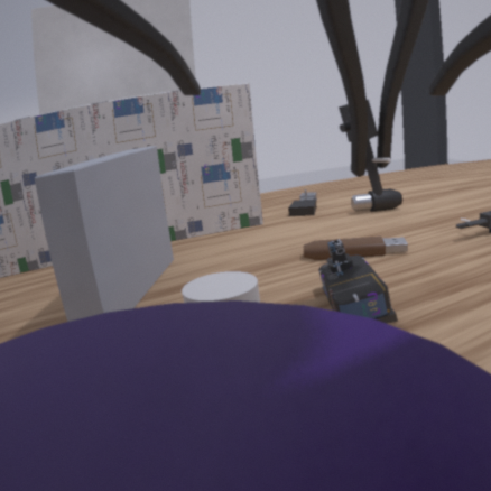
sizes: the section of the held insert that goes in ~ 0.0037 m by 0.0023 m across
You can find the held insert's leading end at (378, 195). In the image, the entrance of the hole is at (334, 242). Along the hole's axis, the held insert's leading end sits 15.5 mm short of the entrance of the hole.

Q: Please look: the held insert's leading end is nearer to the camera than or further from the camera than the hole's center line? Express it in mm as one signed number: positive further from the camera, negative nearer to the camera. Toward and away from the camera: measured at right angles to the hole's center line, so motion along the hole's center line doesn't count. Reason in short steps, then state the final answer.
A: Tip at (378, 195), hole at (334, 242)
Gap along the axis ≈ 15.5 mm
Pushed straight in, it lands at (386, 232)
Its miss has a component of 1.6 px nearer to the camera
Scale that way ≈ 0.78 px/mm
Offset = 1.6 / 0.78 = 2.1 mm
Answer: -2.1

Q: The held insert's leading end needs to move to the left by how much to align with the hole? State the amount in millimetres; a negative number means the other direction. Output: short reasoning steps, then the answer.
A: Tip at (378, 195), hole at (334, 242)
Gap along the axis ≈ 15.5 mm
Pushed straight in, it lands at (386, 232)
Its miss has a component of 52.9 px to the right
Scale that way ≈ 2.5 px/mm
Offset = 52.9 / 2.5 = 21.2 mm
Answer: 21.2

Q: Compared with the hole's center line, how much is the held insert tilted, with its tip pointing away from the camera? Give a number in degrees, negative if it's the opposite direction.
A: 3
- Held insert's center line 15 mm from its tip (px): (369, 158)
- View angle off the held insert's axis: 73 degrees
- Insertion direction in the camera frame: [0.24, 0.90, 0.37]
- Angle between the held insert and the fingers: 21 degrees
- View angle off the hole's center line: 72 degrees
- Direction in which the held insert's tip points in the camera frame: [0.29, 0.86, 0.42]
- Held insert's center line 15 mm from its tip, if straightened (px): (370, 157)
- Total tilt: 4 degrees
